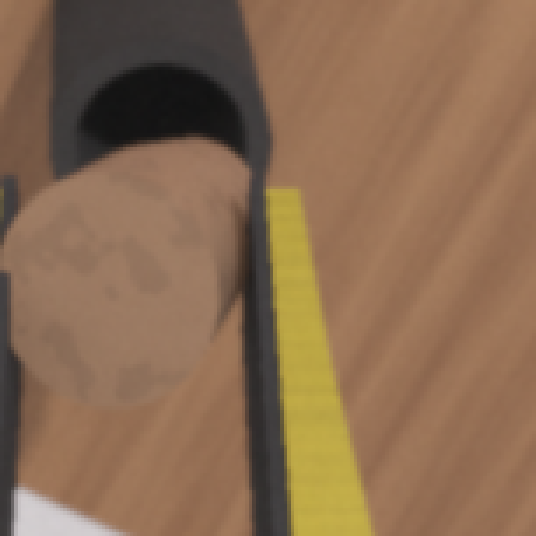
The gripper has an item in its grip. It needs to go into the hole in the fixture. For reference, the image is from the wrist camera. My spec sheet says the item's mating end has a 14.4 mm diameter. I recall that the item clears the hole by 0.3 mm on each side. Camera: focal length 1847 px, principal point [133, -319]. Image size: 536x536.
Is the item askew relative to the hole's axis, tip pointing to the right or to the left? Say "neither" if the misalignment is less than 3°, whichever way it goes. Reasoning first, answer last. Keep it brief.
Tip at [194, 206]
20 mm back along its center line: [138, 259]
If it were straight, that would be at [213, 335]
The difference has a component of 64.8 px to the left
At about 14.1 px/mm, that's 64.8 / 14.1 = 4.6 mm
Its back end leans asin(4.6 / 20) = 13° that way, so its tip points to the right
Answer: Right

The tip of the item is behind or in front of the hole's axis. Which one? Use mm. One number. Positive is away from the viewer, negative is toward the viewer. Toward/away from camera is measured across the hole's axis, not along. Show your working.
Tip at [194, 206], hole at [160, 145]
Gap along the axis ≈ 8.6 mm
Pushed straight in, it lands at [188, 161]
Its miss has a component of 18.9 px away from the viewer
Scale that way ≈ 10.91 px/mm
Offset = 18.9 / 10.91 = 1.7 mm
Answer: 1.7

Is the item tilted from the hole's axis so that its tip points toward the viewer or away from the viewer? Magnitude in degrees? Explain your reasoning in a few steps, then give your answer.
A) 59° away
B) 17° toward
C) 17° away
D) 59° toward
Tip at [194, 206]
20 mm back along its center line: [138, 259]
If it were straight, that would be at [213, 335]
The difference has a component of 74.9 px toward the viewer
At about 13.03 px/mm, that's 74.9 / 13.03 = 5.7 mm
Its back end leans asin(5.7 / 20) = 17° that way, so its tip points away from the viewer
Answer: C

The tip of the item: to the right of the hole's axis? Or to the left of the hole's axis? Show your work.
Tip at [194, 206], hole at [160, 145]
Gap along the axis ≈ 8.6 mm
Pushed straight in, it lands at [188, 161]
Its miss has a component of 25.4 px to the right
Scale that way ≈ 11.63 px/mm
Offset = 25.4 / 11.63 = 2.2 mm
Answer: Right

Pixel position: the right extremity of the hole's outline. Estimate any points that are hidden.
[247, 134]

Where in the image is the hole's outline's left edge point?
[74, 156]

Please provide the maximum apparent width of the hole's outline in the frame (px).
174

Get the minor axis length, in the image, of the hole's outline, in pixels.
162

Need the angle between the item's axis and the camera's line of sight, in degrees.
16

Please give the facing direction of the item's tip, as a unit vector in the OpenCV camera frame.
[0.23, 0.09, 0.97]
